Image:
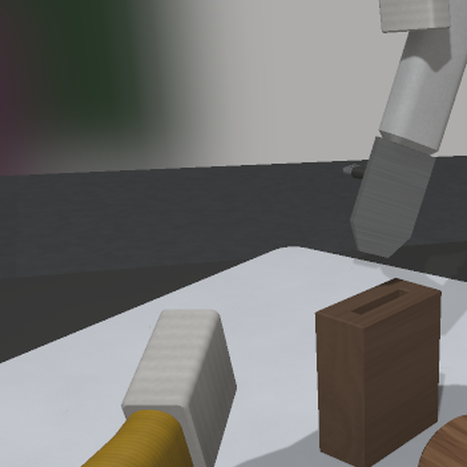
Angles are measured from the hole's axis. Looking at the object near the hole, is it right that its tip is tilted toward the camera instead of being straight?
Yes
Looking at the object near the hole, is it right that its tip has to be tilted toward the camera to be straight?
No
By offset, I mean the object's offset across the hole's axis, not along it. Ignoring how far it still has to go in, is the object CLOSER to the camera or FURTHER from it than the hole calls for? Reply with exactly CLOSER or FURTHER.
FURTHER
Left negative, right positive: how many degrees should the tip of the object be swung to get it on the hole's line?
18°
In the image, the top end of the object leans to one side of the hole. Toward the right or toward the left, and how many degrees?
Toward the right, 18°
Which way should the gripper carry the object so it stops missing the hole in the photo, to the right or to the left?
It should carry it to the right.
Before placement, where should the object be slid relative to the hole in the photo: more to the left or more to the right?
It should be slid more to the right.
